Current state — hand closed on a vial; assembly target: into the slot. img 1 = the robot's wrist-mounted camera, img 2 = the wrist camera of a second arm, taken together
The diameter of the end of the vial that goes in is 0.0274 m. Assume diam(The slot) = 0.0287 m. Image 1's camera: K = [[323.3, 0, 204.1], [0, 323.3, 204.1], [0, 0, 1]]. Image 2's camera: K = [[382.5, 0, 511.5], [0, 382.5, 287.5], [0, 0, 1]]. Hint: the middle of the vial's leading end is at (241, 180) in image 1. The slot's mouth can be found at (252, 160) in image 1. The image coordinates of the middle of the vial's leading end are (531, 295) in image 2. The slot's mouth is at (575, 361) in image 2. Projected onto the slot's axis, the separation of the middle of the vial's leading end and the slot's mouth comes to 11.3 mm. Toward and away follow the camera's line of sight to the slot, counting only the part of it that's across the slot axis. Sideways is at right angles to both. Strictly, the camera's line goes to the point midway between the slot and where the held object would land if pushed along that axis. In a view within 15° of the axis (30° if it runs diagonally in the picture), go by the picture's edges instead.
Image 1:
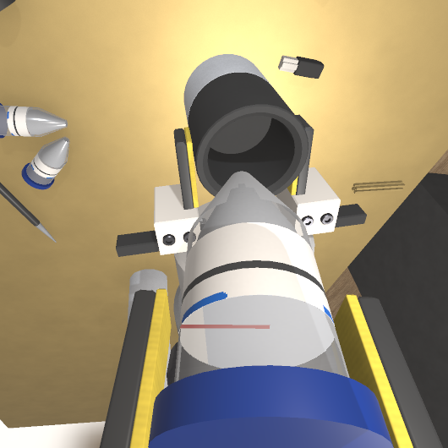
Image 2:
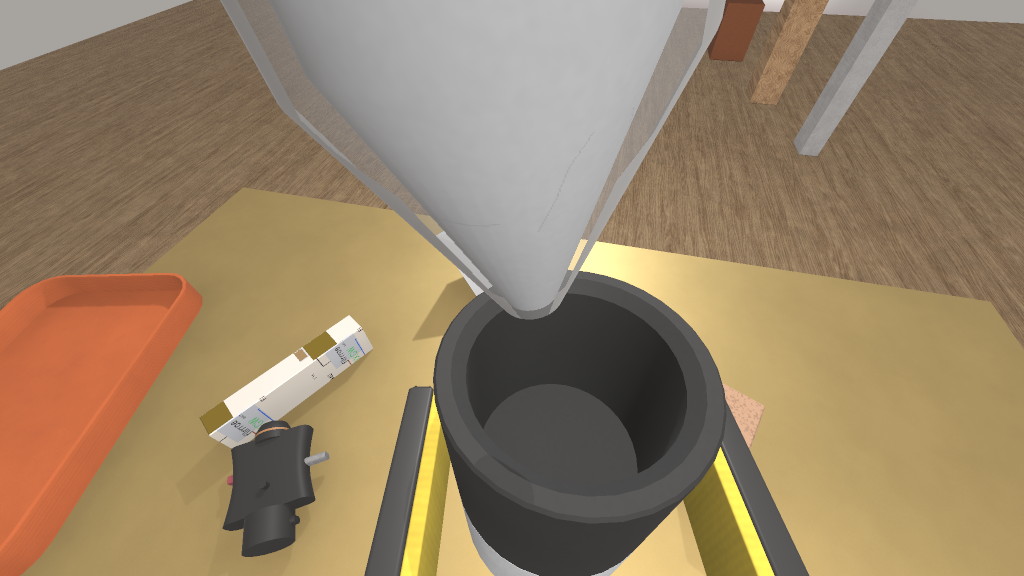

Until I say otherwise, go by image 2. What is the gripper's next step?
Tilt the vial's rear end 9 deg right and 2 deg farther from the camera, pivoting on its tip. Move the vial 0.6 cm right. Then push it straight in.
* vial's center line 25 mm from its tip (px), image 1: (246, 244)
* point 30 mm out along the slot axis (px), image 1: (280, 223)
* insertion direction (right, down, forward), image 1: [-0.12, -0.63, 0.77]
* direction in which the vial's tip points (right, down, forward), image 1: [0.03, -0.65, 0.76]
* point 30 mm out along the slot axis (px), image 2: (623, 129)
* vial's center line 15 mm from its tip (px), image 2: (511, 172)
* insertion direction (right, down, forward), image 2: [0.00, 0.72, 0.70]
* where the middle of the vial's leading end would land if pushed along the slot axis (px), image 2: (528, 356)
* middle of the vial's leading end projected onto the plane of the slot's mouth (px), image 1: (233, 160)

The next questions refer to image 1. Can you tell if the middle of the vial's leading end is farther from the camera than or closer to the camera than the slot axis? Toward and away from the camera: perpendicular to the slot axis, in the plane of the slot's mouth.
closer

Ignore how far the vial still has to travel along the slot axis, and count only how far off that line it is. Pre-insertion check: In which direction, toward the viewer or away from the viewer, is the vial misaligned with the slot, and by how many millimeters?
Toward the viewer, 3 mm
